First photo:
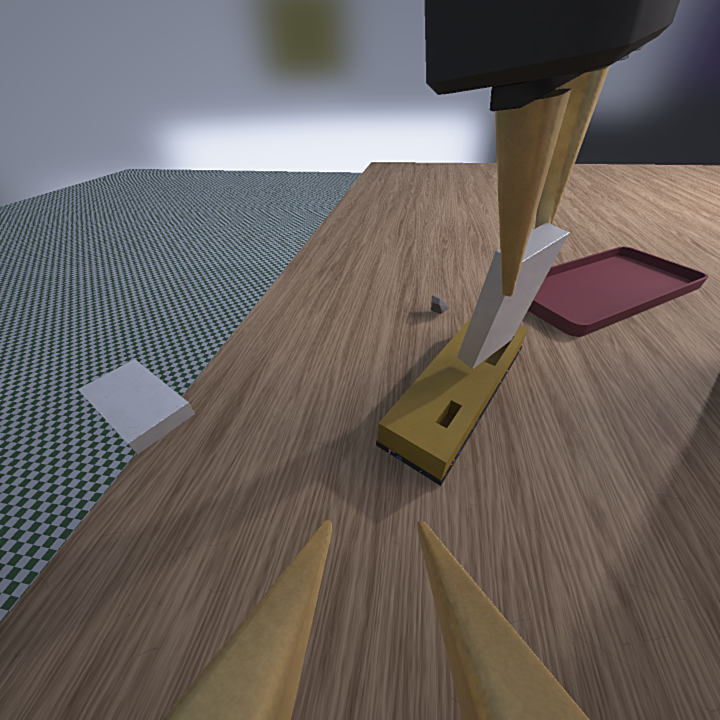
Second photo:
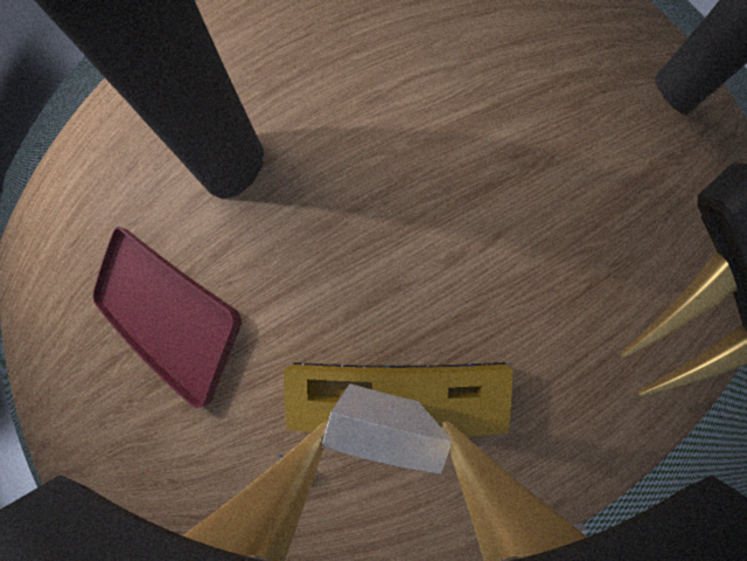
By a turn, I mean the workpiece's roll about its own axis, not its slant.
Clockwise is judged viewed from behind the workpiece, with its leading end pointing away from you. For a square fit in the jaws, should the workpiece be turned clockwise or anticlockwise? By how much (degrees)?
15° anticlockwise
